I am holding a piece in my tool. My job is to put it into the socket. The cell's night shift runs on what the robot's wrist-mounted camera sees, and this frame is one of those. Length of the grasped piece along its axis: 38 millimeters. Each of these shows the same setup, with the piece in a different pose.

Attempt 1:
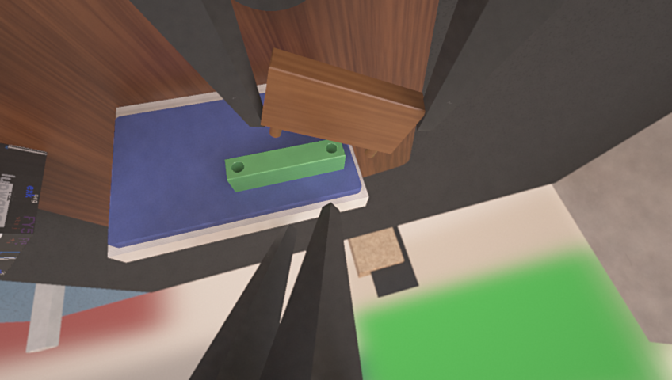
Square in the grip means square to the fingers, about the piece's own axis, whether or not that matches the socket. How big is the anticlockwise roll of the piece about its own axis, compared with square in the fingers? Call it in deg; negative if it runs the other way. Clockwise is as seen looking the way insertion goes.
1

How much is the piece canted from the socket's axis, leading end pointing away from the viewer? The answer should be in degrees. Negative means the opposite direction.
-2

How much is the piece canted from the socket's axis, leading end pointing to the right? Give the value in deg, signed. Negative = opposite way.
-17

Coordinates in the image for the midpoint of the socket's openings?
[285, 157]

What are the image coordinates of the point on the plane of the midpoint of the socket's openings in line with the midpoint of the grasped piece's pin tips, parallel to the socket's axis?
[324, 152]

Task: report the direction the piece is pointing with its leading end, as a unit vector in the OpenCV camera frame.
[-0.33, 0.45, 0.83]

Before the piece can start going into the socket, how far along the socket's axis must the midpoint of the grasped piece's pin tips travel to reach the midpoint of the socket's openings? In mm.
7 mm

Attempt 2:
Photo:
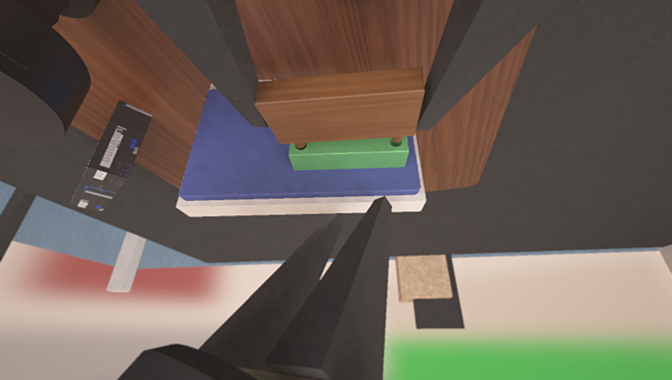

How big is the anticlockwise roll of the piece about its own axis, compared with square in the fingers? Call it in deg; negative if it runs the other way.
1

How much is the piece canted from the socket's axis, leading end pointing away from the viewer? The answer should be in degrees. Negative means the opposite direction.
6

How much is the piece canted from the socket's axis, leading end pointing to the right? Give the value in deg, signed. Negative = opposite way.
4

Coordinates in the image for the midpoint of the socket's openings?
[348, 143]

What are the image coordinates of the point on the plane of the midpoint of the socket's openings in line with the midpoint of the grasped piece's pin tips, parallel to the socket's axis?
[347, 143]

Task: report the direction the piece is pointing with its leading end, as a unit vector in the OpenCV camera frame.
[0.13, 0.35, 0.93]

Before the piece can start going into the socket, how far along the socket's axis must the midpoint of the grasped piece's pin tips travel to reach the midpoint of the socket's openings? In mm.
2 mm

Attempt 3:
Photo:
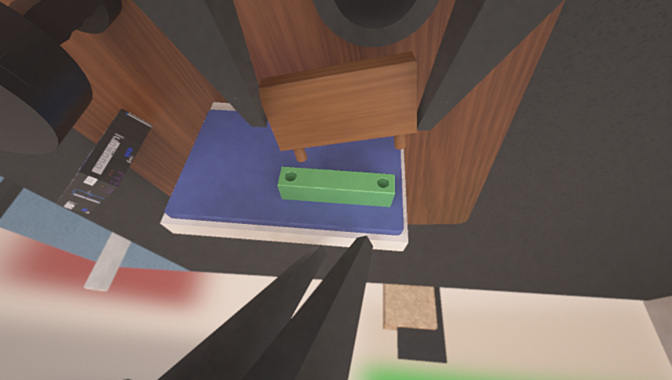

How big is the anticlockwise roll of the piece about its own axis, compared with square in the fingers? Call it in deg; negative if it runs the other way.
-2

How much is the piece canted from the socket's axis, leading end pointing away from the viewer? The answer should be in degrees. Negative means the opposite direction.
-16

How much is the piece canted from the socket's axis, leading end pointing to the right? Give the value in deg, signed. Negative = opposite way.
12

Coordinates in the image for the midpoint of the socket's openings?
[336, 179]

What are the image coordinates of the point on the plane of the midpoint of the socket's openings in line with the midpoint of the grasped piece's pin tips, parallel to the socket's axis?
[348, 170]

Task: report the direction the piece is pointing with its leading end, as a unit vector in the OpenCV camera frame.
[0.19, 0.71, 0.68]

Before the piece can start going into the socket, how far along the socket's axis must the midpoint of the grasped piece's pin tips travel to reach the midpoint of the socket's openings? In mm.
13 mm

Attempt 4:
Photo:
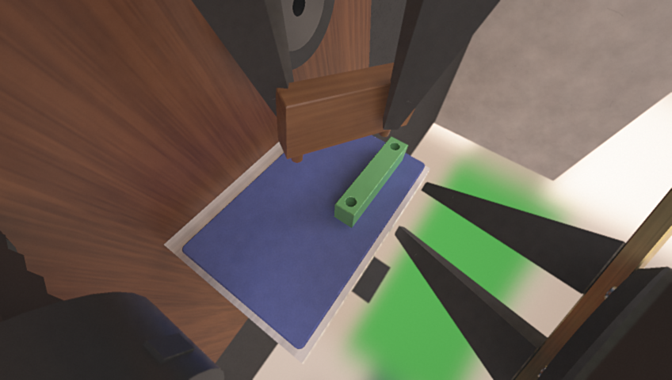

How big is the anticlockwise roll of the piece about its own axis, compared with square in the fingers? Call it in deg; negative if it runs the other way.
26

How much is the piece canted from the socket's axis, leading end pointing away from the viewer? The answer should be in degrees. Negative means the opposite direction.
2

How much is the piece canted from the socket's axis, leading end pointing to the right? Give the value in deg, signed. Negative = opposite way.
-7

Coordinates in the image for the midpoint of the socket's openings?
[374, 172]

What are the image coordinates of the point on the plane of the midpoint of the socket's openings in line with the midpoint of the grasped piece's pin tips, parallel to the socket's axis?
[340, 171]

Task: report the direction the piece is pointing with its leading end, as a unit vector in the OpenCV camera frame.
[-0.15, 0.47, 0.87]

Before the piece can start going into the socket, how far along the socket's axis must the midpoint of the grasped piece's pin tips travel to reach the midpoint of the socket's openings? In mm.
21 mm

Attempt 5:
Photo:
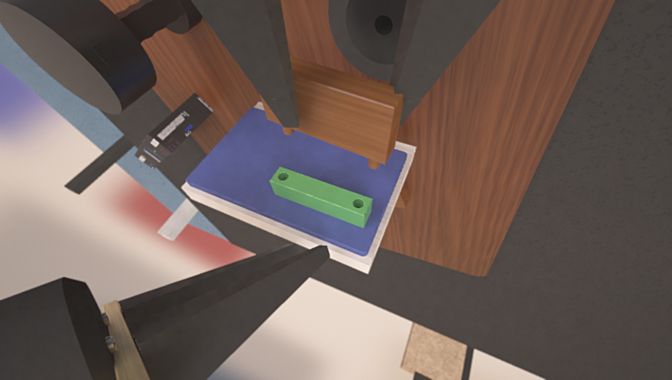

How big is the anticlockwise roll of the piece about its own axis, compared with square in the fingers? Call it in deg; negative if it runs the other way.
-27

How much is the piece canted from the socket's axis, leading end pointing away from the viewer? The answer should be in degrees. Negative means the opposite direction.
0

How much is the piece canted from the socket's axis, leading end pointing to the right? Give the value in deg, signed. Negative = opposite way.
0

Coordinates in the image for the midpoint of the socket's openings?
[319, 189]

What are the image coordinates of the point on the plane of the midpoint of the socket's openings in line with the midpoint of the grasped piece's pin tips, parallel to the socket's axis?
[332, 181]

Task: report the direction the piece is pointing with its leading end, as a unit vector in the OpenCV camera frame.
[0.03, 0.55, 0.83]

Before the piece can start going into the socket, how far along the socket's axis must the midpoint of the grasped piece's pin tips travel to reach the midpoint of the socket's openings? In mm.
27 mm

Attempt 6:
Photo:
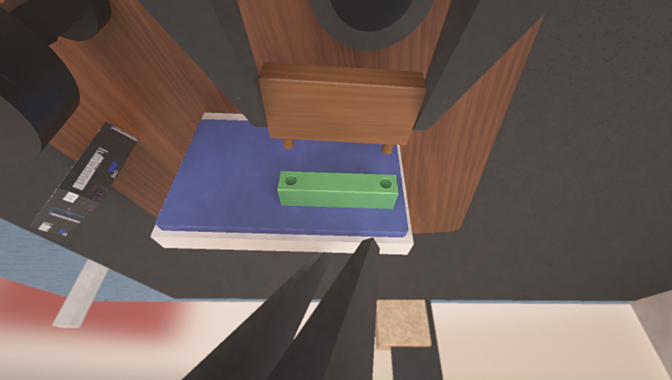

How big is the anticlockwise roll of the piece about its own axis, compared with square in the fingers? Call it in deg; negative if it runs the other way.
0

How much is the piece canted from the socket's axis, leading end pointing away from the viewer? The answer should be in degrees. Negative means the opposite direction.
0

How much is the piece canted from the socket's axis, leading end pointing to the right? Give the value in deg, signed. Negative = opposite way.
-2

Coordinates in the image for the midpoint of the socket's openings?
[338, 181]

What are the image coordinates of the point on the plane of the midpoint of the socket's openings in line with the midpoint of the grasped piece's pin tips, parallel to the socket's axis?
[337, 164]

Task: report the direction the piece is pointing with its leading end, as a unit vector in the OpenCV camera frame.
[-0.06, 0.56, 0.82]

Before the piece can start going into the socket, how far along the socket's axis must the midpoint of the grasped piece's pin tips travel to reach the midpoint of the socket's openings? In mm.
11 mm

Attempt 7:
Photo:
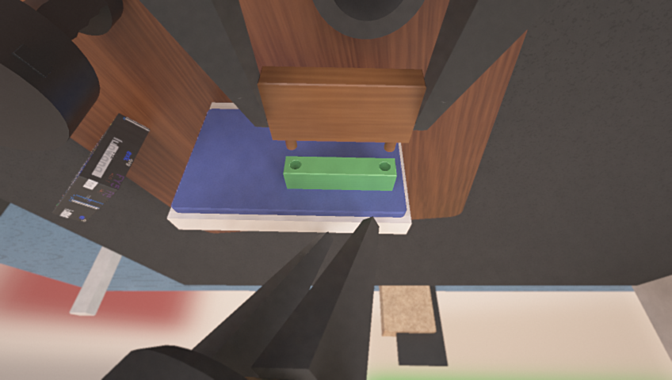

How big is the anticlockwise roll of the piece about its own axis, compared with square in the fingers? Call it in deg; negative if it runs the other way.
0

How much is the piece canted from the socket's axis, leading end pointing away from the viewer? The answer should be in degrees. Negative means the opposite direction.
0

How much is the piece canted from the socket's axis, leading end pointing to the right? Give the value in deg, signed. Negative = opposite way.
0

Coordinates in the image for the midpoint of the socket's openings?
[340, 165]

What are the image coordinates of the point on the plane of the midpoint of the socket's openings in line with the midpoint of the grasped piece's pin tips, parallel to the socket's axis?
[340, 165]

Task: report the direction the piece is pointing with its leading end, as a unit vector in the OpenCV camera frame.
[-0.01, 0.54, 0.84]

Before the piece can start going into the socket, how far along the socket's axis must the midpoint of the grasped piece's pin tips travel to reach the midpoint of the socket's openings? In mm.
14 mm
